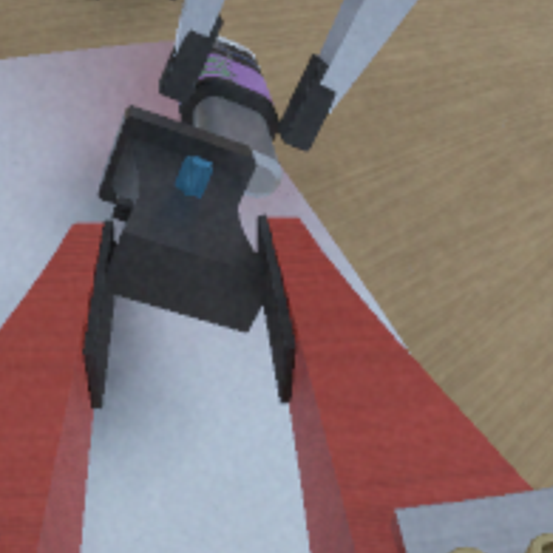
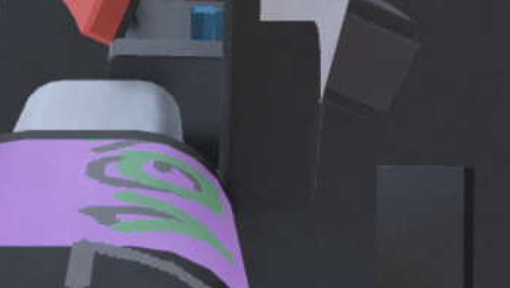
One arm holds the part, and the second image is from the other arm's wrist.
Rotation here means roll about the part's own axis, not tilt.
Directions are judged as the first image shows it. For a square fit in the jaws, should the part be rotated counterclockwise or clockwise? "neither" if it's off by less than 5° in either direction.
Counterclockwise
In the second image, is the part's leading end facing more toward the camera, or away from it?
Toward
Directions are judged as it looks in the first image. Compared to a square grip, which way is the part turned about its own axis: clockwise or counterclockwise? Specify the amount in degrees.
Clockwise, 23°
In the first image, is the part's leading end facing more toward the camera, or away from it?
Away
